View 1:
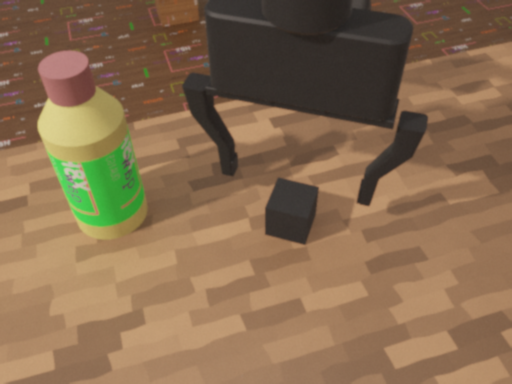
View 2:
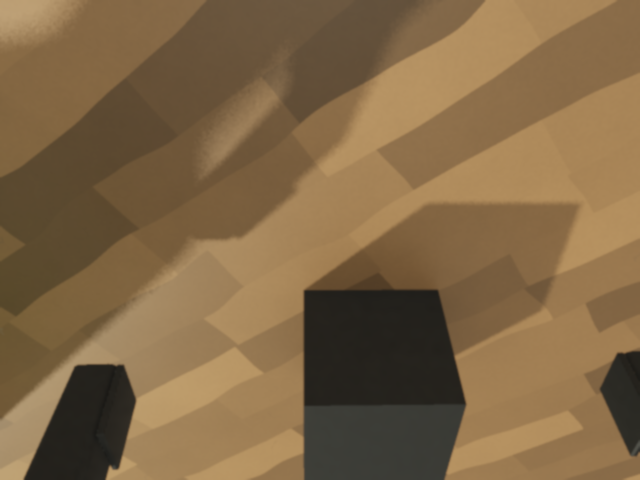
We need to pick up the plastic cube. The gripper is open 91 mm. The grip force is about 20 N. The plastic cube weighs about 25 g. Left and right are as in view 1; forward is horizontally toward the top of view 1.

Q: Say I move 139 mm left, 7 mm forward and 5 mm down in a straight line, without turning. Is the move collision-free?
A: No.
